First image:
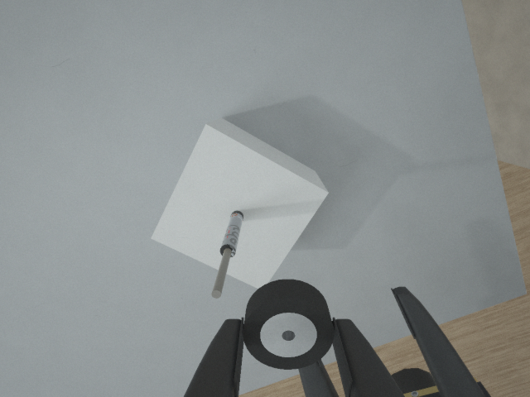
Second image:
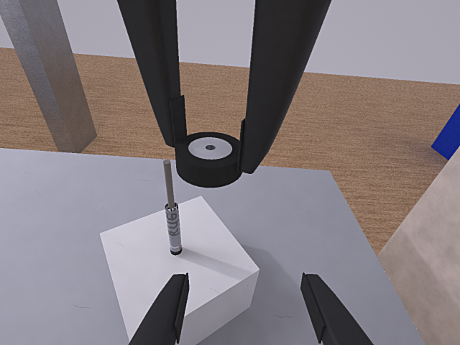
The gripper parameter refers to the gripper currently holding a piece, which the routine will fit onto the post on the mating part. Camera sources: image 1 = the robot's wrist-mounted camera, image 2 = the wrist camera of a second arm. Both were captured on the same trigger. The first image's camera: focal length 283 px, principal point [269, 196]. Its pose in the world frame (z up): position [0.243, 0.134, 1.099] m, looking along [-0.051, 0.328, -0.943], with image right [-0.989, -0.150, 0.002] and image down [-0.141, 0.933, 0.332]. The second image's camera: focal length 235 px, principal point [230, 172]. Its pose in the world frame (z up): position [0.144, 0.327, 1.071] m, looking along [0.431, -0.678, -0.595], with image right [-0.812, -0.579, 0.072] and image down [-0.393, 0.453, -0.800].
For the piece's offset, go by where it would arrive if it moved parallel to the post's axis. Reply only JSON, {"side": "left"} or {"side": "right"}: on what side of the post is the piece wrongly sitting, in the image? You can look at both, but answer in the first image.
{"side": "right"}
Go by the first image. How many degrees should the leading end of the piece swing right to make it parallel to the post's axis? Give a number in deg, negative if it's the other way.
-1
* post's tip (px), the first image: [216, 294]
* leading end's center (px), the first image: [286, 312]
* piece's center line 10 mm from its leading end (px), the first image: [288, 328]
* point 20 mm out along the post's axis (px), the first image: [208, 322]
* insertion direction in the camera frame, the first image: [0.00, -0.33, 0.94]
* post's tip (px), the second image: [166, 161]
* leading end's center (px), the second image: [210, 167]
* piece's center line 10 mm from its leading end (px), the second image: [210, 153]
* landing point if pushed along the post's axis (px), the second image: [209, 181]
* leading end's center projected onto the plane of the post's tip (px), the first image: [285, 298]
